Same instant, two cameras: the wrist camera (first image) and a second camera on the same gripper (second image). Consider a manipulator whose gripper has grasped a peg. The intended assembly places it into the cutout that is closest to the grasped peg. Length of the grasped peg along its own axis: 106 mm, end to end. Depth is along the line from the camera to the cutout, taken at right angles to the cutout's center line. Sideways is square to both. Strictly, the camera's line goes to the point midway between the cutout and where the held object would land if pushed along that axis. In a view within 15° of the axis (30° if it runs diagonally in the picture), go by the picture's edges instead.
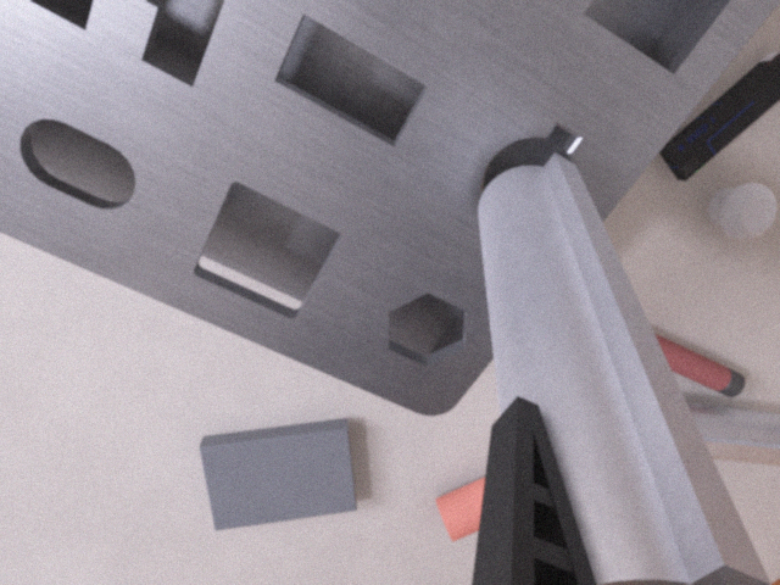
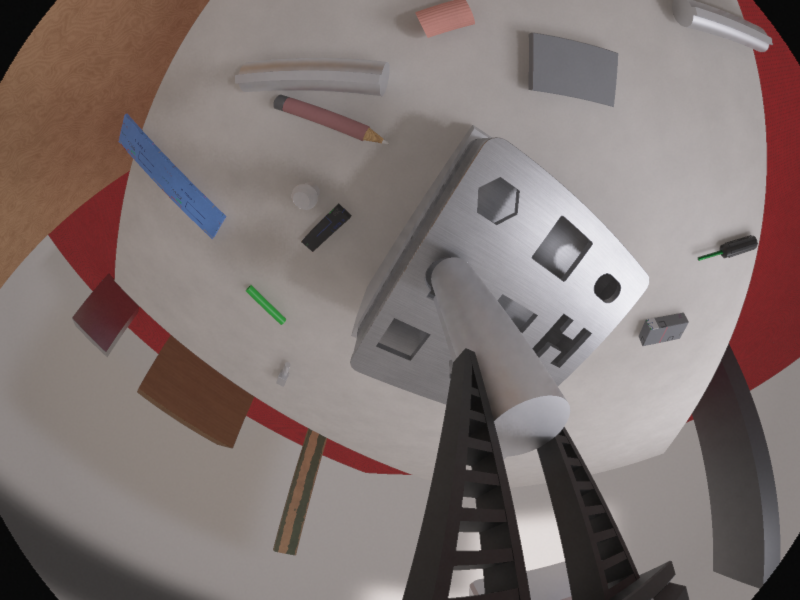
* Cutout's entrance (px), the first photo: (530, 185)
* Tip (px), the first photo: (525, 209)
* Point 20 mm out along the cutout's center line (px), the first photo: (546, 214)
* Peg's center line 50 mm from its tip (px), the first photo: (556, 329)
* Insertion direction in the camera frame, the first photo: [0.01, -0.50, 0.86]
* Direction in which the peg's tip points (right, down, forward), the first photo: [0.07, -0.58, 0.81]
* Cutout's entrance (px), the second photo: (446, 278)
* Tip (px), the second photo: (452, 278)
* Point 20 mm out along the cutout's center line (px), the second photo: (451, 294)
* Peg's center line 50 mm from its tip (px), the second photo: (476, 322)
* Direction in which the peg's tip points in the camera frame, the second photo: [-0.05, -0.43, 0.90]
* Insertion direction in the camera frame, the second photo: [0.01, -0.51, 0.86]
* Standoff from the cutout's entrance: 7.8 mm
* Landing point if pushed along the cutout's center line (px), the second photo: (450, 272)
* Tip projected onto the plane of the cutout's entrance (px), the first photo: (520, 198)
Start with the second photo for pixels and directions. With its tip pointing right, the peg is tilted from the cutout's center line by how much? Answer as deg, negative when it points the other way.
-5
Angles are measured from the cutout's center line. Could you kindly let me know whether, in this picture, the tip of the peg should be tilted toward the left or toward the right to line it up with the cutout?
The tip should be tilted toward the right.
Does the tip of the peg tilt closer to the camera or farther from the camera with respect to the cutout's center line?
Farther
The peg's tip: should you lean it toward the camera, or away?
toward
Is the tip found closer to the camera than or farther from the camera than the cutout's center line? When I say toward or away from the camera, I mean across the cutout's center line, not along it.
Closer
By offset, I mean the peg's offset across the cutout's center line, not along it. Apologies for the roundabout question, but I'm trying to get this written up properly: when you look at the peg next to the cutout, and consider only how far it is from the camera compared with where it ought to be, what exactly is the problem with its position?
It's too close to the camera
